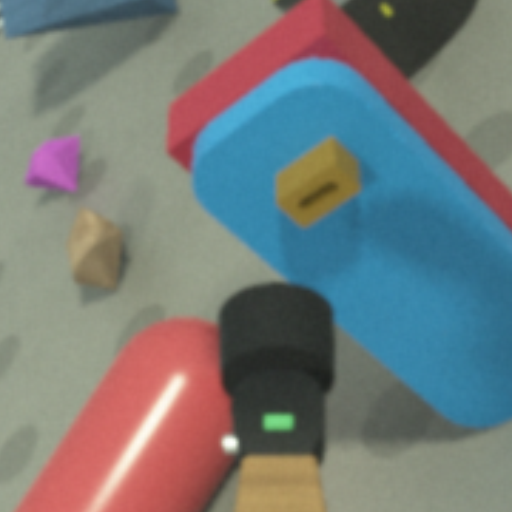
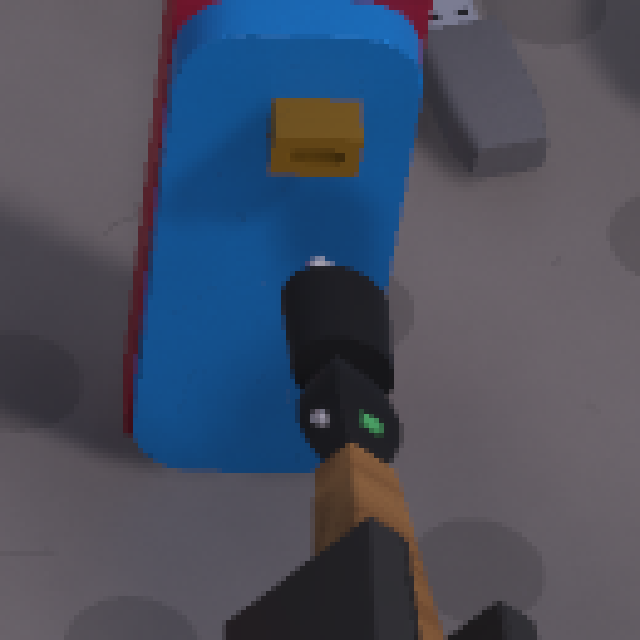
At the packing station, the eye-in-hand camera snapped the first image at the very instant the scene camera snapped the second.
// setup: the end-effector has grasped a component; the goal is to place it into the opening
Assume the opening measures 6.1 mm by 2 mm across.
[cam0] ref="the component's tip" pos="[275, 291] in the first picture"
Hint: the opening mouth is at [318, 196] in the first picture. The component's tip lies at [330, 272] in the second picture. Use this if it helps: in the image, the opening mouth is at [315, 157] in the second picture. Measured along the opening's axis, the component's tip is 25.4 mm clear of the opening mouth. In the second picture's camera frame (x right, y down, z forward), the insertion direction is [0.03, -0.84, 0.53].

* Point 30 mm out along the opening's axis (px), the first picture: [330, 360]
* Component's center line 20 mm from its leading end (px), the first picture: [278, 412]
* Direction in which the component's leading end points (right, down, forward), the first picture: [0.00, -0.64, 0.77]
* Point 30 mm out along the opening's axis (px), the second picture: [325, 363]
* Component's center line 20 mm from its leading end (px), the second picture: [347, 408]
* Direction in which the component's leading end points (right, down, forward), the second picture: [-0.02, -0.81, 0.59]
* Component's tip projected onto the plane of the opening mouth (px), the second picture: [322, 97]
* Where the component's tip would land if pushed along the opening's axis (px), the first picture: [271, 156]
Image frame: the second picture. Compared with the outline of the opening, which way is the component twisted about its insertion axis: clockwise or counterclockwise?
It's twisted clockwise.
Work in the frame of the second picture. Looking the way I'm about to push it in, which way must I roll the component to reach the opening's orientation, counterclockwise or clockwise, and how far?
Counterclockwise, 39.8°.
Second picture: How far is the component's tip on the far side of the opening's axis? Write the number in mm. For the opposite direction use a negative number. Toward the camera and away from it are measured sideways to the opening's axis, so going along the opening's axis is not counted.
-8.9
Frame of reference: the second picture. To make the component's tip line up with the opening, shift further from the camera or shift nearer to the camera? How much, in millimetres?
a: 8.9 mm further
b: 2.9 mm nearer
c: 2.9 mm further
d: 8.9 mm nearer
a
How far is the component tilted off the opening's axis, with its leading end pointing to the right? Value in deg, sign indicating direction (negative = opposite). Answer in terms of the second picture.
-3.2
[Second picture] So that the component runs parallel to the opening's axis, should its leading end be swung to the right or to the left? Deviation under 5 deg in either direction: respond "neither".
neither
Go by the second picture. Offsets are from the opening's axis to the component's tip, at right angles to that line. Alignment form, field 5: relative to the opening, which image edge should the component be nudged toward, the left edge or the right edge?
Left edge
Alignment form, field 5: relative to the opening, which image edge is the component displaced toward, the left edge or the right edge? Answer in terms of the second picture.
Right edge
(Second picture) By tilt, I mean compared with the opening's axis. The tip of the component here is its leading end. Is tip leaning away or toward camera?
away
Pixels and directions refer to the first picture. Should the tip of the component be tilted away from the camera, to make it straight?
No
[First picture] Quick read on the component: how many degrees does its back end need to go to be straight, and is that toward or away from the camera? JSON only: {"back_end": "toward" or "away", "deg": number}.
{"back_end": "away", "deg": 4.6}
